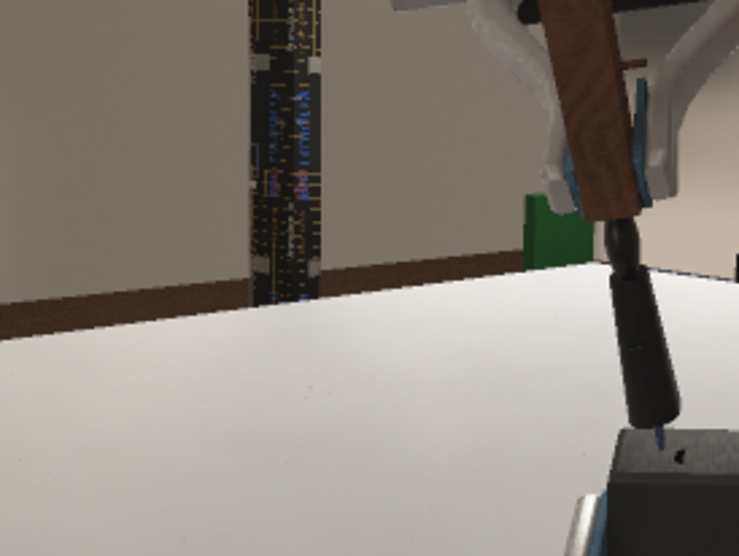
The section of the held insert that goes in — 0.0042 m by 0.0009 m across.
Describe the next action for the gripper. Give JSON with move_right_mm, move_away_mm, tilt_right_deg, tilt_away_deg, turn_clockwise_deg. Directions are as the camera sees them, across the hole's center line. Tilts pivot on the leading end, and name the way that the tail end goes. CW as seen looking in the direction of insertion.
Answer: {"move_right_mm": 2.7, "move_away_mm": 0.7, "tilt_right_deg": 11, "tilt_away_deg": 0, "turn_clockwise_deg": 0}
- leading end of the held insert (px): [661, 444]
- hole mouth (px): [679, 456]
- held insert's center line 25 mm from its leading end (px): [632, 292]
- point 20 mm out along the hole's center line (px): [683, 336]
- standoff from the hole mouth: 0.0025 m
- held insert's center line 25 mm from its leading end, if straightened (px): [666, 290]
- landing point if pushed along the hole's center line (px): [661, 459]
